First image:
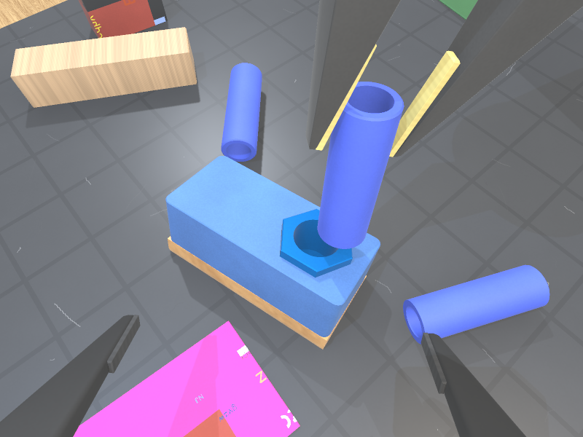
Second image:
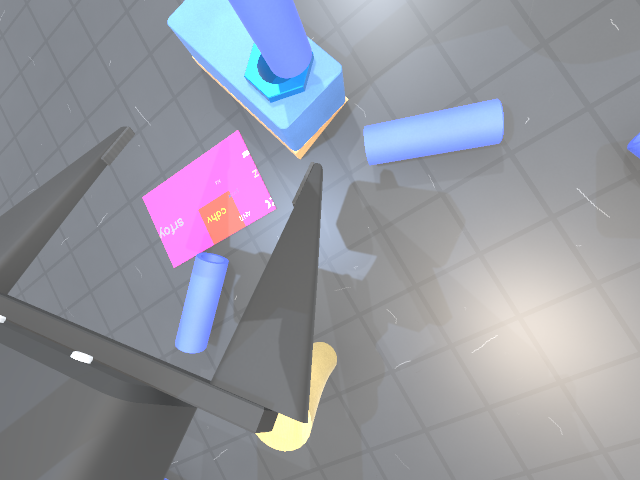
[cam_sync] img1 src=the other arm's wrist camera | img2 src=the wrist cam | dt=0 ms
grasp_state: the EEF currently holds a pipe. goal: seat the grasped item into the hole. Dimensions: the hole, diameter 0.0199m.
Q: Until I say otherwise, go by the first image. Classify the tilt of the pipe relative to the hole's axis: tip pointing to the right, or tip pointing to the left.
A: Right
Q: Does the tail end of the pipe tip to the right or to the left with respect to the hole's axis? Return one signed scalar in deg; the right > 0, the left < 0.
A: -5
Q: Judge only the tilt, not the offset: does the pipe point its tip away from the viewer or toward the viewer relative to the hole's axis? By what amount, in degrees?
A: 3° away
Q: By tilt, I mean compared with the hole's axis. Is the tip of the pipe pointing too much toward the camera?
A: No
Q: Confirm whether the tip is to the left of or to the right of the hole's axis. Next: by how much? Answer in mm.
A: 8.5 mm right
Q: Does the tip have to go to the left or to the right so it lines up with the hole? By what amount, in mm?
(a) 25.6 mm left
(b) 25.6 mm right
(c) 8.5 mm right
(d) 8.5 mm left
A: d
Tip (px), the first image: [341, 229]
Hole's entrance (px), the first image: [317, 237]
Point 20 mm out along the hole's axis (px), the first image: [326, 204]
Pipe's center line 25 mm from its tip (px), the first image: [351, 184]
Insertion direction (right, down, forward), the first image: [-0.13, 0.66, 0.74]
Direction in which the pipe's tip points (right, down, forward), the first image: [-0.04, 0.65, 0.76]
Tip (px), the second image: [289, 56]
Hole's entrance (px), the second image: [277, 63]
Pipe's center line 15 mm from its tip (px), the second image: [277, 31]
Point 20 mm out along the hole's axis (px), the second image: [264, 32]
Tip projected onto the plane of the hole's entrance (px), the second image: [294, 69]
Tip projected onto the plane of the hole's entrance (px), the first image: [337, 242]
